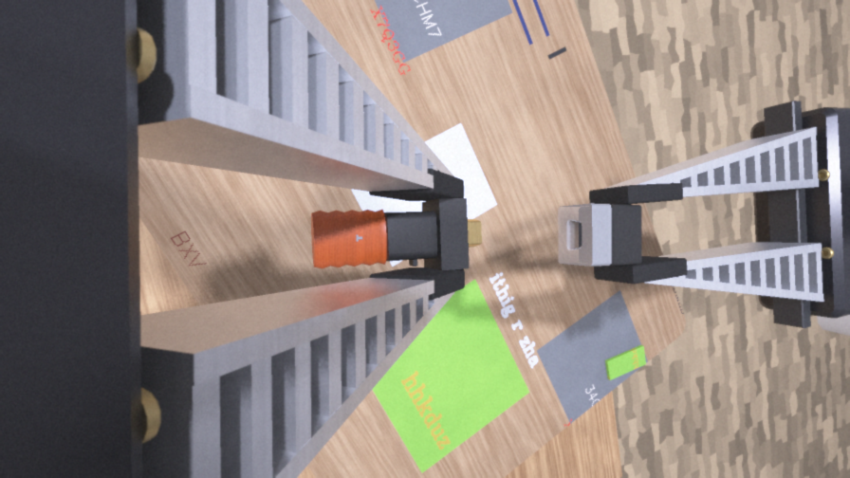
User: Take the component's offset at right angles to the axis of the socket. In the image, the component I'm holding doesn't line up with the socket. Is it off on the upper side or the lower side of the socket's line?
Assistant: upper

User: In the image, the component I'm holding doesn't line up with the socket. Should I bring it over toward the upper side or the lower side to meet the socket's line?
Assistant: lower

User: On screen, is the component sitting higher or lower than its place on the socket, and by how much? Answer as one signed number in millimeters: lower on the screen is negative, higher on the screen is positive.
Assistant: +1.0 mm

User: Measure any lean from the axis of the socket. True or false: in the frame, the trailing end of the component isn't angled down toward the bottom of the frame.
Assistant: False

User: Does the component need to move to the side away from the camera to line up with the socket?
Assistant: No
